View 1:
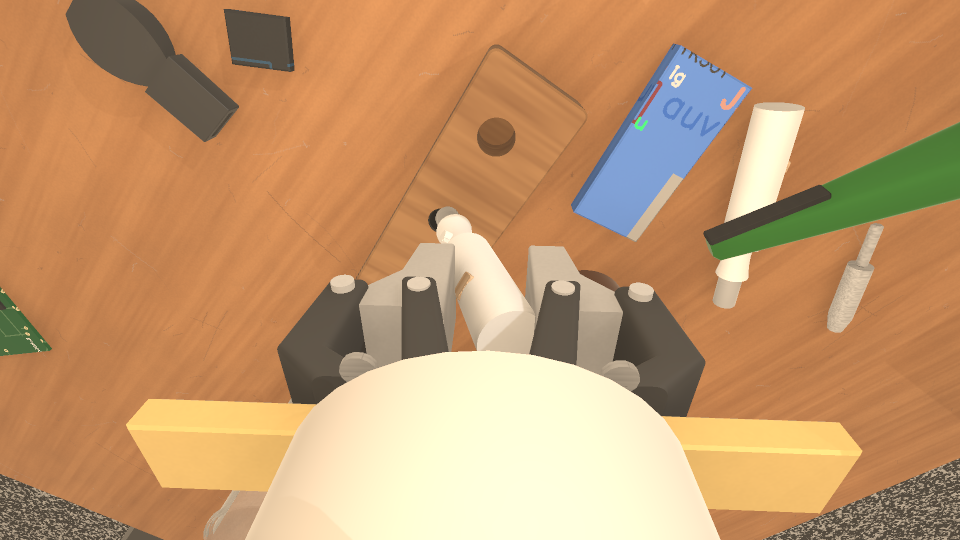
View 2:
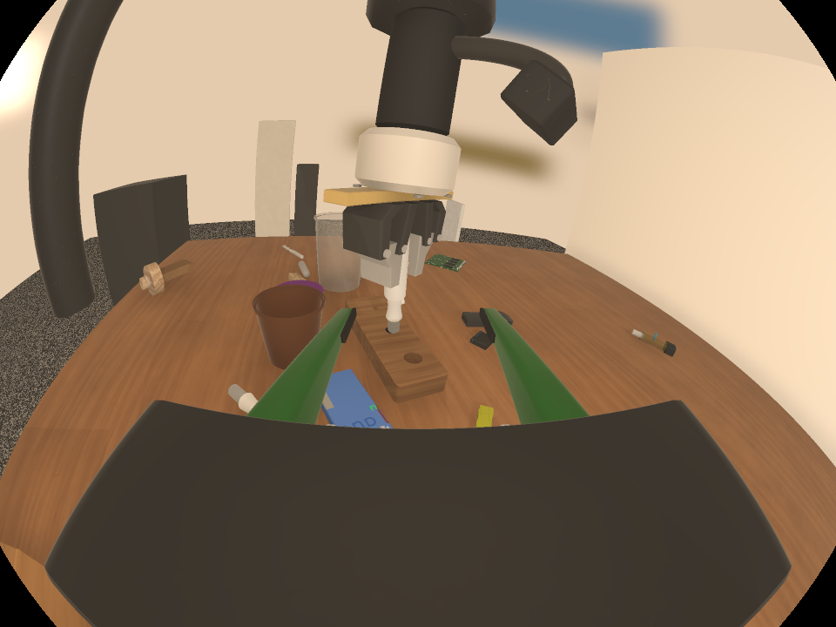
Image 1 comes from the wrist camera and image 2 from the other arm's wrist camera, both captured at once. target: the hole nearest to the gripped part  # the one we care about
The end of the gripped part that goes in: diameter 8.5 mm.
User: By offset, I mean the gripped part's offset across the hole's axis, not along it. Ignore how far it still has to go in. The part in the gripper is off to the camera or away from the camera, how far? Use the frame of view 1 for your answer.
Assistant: To the camera, 3.2 mm.
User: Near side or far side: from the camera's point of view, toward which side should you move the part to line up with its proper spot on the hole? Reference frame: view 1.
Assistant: Far side
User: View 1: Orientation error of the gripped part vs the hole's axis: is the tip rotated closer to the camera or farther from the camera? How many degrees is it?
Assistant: Farther, 9°
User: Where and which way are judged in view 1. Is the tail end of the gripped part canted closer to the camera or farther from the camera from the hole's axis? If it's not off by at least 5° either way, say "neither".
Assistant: Closer
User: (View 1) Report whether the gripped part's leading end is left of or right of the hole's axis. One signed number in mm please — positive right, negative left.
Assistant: 1.5
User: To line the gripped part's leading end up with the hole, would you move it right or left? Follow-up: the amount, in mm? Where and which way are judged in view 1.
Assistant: Left, 1.5 mm
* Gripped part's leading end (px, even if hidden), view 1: (447, 217)
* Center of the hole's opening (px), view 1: (441, 221)
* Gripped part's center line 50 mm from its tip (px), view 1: (479, 279)
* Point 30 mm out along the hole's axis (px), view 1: (431, 262)
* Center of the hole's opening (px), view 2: (392, 330)
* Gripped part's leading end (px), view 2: (393, 329)
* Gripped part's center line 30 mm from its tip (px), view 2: (394, 299)
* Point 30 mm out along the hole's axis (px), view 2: (396, 294)
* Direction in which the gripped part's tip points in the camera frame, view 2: [-0.08, 0.71, 0.70]
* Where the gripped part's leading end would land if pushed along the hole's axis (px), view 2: (393, 332)
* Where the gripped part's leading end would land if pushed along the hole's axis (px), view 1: (447, 214)
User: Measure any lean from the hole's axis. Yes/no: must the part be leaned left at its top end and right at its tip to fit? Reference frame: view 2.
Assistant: no
